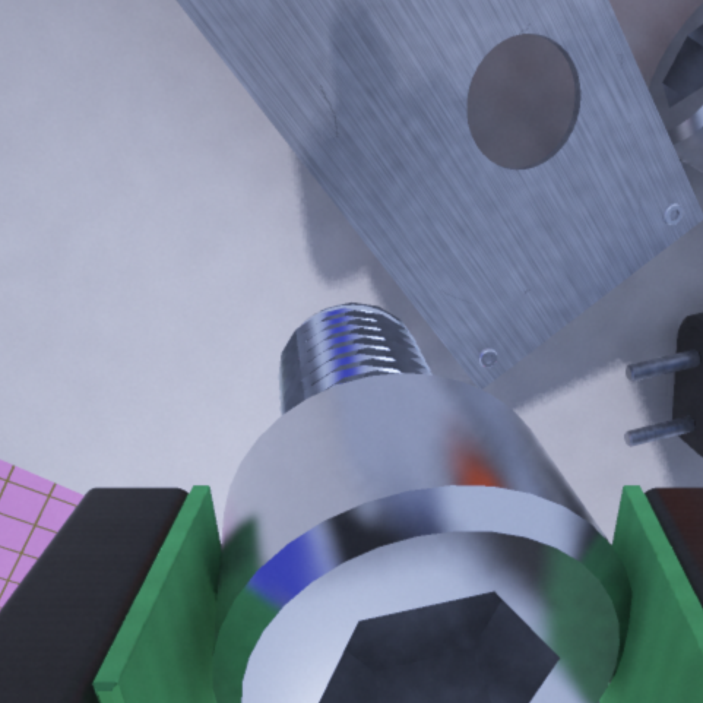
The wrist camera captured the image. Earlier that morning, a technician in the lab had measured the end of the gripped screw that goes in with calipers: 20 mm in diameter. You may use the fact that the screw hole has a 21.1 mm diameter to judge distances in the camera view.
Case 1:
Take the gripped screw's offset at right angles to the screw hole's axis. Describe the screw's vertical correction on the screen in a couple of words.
Move it up

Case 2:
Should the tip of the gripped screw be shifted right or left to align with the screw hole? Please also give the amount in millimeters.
right, 37.5 mm

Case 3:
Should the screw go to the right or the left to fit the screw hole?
It should go to the right.

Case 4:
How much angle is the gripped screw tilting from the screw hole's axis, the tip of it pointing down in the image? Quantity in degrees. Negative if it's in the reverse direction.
-0.6
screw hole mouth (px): [524, 104]
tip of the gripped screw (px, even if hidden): [350, 370]
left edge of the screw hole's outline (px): [466, 105]
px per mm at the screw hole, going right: 5.4
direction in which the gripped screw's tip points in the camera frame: [-0.19, -0.53, 0.83]
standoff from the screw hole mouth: 42.0 mm
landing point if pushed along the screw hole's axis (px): [322, 285]
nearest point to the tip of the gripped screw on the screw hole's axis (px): [636, 126]
